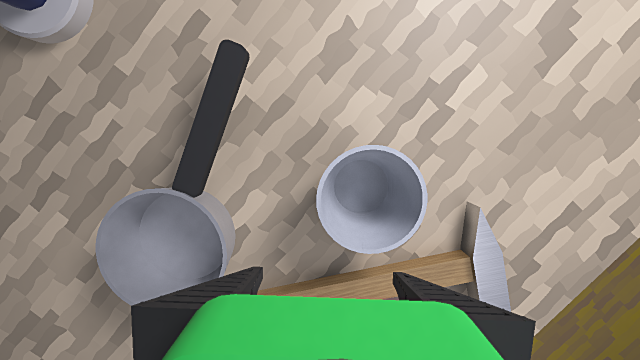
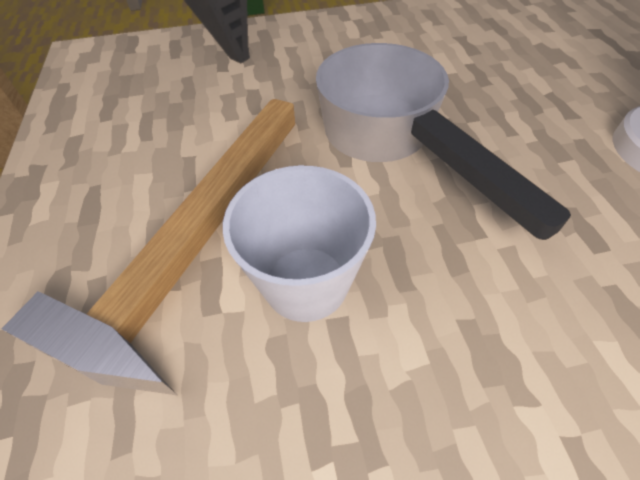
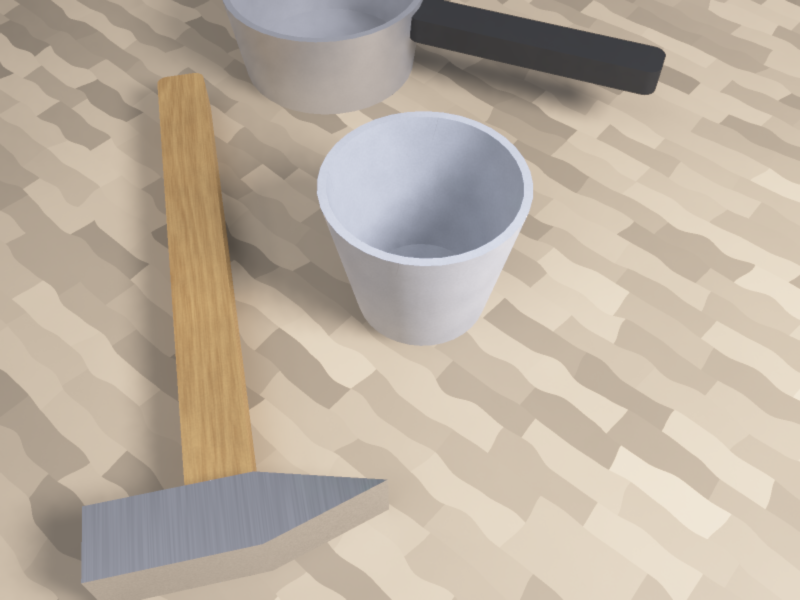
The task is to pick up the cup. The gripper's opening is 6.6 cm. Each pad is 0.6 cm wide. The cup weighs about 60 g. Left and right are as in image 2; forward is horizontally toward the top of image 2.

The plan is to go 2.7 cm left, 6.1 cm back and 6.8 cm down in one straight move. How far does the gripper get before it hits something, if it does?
All the way
